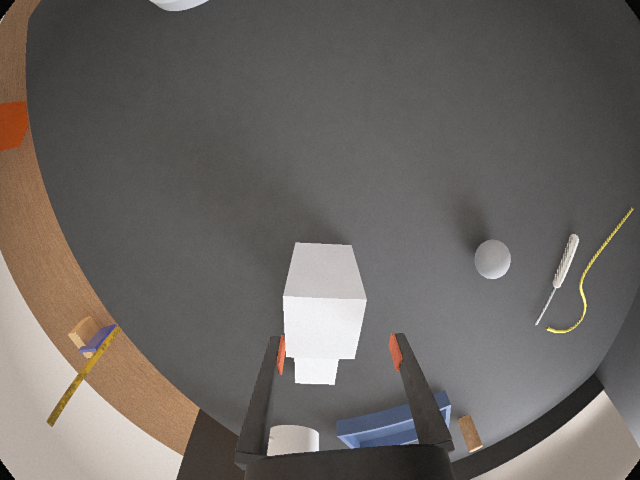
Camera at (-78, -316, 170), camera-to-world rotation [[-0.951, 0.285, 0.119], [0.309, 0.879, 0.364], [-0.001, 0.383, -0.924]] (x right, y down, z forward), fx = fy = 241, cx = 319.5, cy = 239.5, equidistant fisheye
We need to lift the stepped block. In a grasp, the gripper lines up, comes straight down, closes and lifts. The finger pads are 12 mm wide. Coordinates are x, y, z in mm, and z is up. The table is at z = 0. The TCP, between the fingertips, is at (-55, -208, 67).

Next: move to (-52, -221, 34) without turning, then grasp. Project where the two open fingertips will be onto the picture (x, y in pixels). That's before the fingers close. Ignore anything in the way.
(280, 296) and (373, 295)

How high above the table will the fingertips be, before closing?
34 mm

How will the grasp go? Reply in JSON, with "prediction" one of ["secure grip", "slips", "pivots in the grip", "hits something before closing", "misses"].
{"prediction": "secure grip"}

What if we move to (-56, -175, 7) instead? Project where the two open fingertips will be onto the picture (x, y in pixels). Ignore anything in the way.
(309, 318) and (381, 316)
